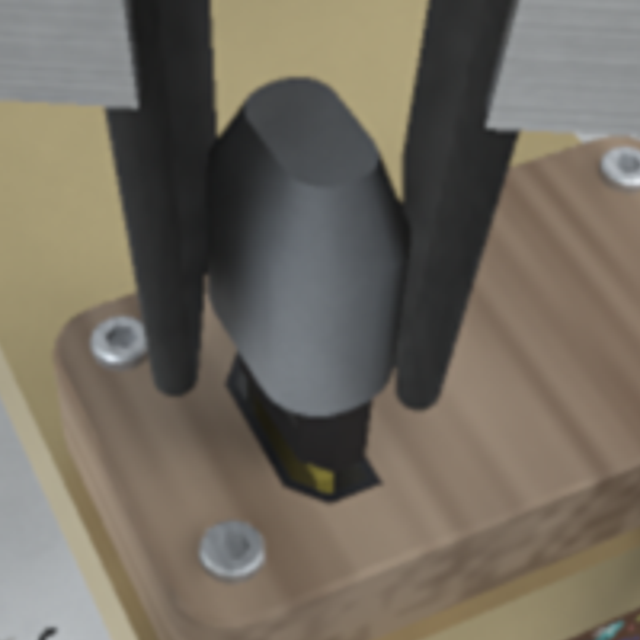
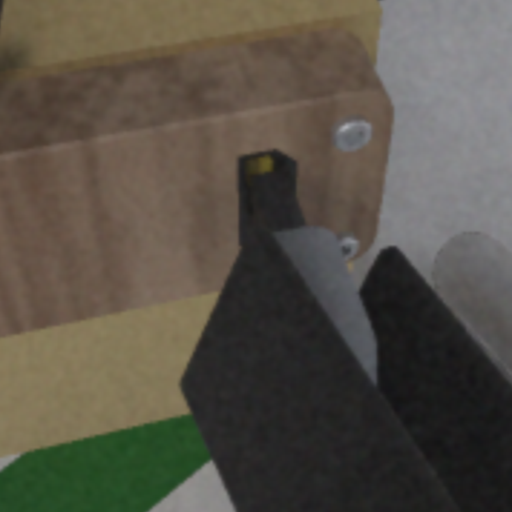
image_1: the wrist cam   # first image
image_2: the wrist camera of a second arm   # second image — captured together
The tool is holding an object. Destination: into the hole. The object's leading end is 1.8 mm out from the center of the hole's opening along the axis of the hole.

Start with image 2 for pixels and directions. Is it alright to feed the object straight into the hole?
No. Roll the object 2 degrees clockwise, as seen from its tail end. Then guide it straight in.
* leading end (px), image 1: (295, 406)
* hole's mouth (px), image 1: (293, 419)
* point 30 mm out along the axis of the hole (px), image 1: (310, 135)
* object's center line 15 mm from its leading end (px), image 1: (302, 276)
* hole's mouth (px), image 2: (267, 197)
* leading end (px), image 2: (271, 208)
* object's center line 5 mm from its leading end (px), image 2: (282, 241)
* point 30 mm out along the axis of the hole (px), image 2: (344, 425)
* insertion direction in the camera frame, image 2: [-0.26, -0.71, 0.66]
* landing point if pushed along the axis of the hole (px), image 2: (267, 197)
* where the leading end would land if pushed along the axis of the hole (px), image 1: (294, 420)
